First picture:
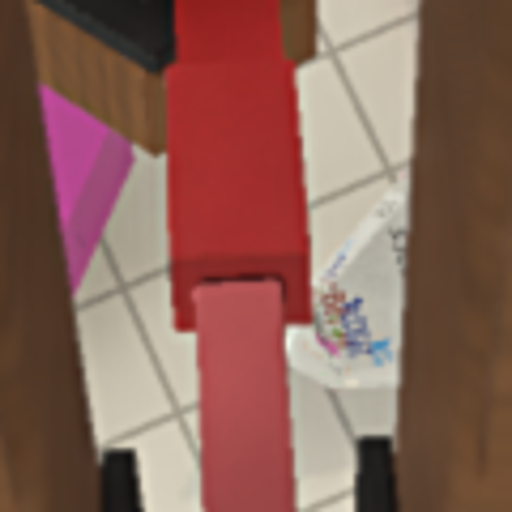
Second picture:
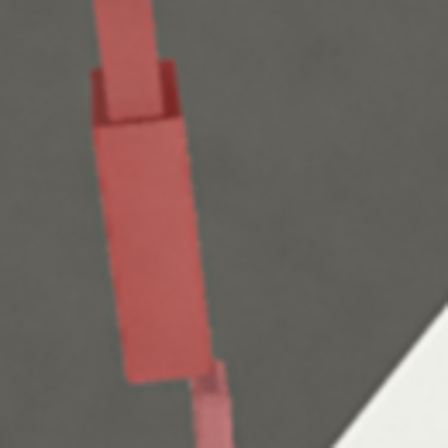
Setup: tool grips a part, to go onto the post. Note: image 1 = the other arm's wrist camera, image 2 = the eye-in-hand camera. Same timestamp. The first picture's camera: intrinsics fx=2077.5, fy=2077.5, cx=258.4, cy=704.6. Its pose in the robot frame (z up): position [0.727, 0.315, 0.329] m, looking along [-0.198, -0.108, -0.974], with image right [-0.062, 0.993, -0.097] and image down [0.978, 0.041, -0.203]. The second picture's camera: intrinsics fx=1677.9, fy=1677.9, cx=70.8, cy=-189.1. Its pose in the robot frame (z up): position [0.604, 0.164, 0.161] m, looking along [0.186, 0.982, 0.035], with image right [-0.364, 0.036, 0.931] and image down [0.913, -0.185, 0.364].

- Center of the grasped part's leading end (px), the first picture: (241, 293)
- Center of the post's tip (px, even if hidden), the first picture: (238, 291)
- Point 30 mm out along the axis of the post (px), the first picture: (225, 36)
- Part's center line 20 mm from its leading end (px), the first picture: (233, 131)
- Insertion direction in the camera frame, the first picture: [0.04, 0.79, -0.61]
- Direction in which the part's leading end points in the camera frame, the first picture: [0.04, 0.76, -0.65]
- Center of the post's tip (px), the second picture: (208, 377)
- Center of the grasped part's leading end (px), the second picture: (166, 342)
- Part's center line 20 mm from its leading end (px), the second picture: (140, 136)
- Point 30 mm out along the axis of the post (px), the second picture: (186, 62)
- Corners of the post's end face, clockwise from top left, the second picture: (198, 360), (215, 359), (220, 393), (202, 395)
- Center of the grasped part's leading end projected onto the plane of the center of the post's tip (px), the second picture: (169, 378)
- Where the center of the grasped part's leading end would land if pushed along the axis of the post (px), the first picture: (243, 327)
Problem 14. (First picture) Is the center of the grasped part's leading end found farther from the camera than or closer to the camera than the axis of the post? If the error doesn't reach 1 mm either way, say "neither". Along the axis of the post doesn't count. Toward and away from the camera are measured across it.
Farther
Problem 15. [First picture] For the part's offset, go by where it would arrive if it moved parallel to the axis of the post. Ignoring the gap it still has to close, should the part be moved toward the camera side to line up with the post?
Yes
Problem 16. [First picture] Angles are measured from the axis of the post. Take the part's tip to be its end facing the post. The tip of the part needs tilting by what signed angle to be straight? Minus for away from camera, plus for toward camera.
-2°
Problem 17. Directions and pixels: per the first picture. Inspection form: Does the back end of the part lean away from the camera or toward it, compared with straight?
The back end leans 2° away from the camera.
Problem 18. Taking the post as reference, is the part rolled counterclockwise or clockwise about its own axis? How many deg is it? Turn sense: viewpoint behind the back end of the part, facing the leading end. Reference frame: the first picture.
0 deg
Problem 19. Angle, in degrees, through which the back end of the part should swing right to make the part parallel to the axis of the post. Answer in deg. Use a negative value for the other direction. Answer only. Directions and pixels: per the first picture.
0
